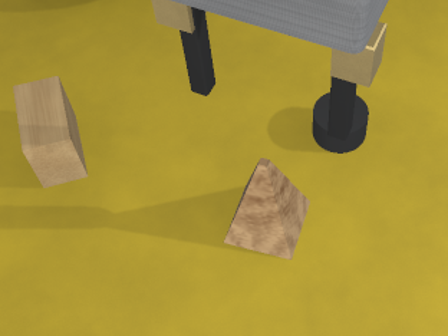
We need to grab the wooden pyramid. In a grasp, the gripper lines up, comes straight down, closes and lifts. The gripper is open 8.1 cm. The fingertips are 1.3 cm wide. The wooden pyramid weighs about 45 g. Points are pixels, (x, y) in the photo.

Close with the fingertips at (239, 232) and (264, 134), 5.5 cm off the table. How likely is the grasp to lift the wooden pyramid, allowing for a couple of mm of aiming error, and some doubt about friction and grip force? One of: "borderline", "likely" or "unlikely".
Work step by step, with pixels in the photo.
Way in: clear.
The fingers overlap it by 2.2 cm from their tips.
Width at the pads: 1.7 cm
Once gripped, the pads press on it about 20° from head-on.
Weight: about 45 g
Center of mass: (266, 206), 0.5 cm horizontally from the middle of where it's gripped
The pads can hold that.
Answer: likely
